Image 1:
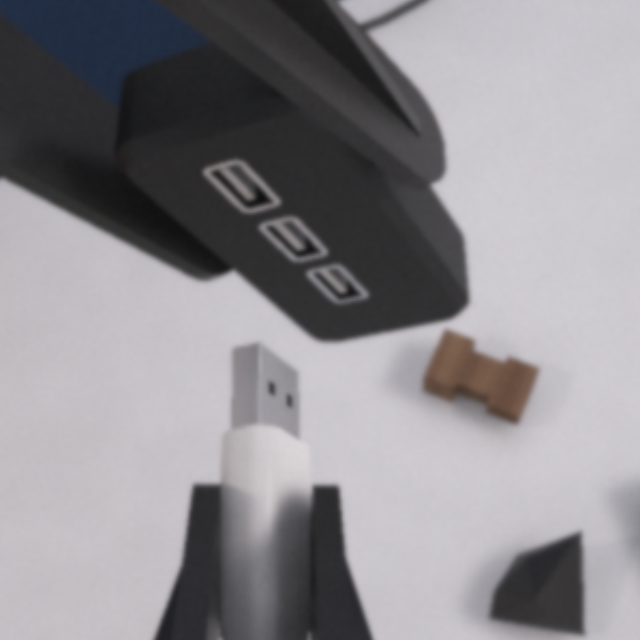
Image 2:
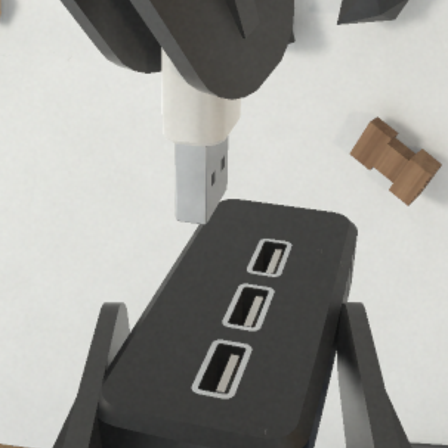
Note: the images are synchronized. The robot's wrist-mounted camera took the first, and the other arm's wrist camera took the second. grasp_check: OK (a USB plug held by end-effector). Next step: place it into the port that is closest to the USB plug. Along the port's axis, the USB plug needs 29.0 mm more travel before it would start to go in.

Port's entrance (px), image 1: [242, 187]
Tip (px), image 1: [266, 359]
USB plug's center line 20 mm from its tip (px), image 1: [265, 497]
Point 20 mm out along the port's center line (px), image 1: [240, 304]
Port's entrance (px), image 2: [222, 368]
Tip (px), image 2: [202, 204]
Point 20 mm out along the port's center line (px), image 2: [224, 265]
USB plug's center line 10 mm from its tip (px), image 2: [202, 141]
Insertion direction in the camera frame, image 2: [-0.03, 0.90, 0.44]
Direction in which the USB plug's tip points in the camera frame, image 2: [-0.03, 0.90, 0.44]
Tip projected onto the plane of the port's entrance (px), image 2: [202, 359]
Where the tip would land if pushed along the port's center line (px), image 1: [268, 184]

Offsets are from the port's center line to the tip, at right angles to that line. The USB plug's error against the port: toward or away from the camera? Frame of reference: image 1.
Toward

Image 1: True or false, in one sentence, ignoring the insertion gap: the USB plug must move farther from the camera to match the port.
True, it must move farther from the camera.

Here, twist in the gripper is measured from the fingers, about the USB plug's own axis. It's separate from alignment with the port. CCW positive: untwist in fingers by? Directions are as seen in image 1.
-28°

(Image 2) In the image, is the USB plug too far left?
Yes
